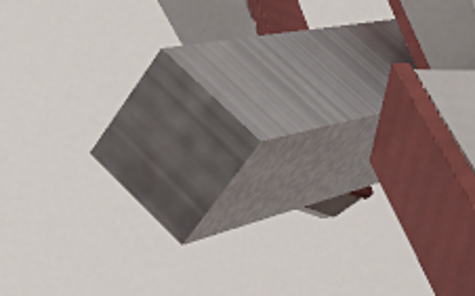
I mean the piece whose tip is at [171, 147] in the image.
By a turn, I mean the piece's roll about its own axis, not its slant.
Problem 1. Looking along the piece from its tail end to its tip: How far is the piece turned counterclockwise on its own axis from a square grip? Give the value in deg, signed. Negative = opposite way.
-15
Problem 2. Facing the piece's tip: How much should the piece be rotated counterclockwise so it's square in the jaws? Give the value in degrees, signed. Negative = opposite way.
-15
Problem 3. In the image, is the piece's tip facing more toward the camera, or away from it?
Toward
